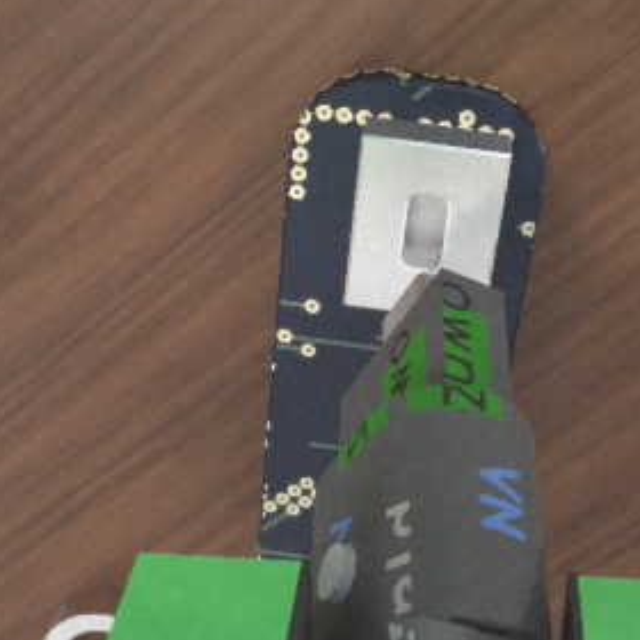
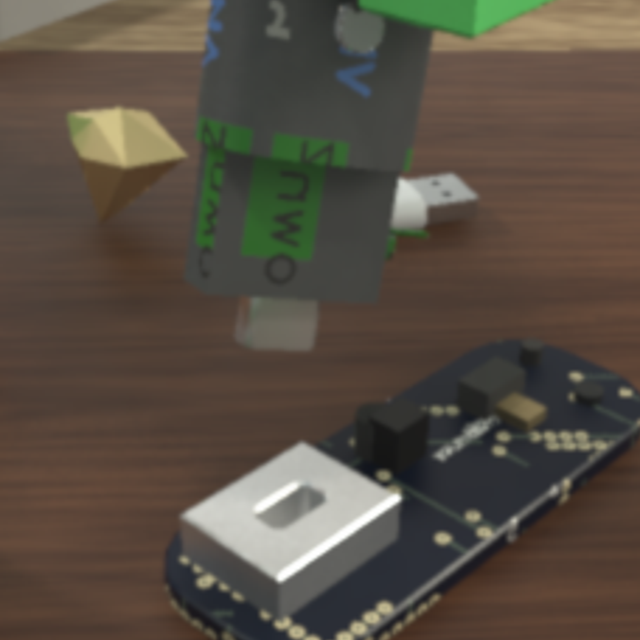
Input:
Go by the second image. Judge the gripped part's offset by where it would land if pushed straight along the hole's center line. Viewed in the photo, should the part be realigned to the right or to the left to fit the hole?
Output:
Right

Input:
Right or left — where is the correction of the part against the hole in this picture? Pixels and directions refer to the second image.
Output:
Right

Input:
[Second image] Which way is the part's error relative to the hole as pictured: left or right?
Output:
Left

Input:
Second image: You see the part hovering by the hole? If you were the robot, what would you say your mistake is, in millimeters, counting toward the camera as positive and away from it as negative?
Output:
+2 mm

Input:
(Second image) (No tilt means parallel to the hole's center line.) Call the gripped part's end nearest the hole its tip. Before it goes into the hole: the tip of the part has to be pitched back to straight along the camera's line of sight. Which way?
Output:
Away from the lens

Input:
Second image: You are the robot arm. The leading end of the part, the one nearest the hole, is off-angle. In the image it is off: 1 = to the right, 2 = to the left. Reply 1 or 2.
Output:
2
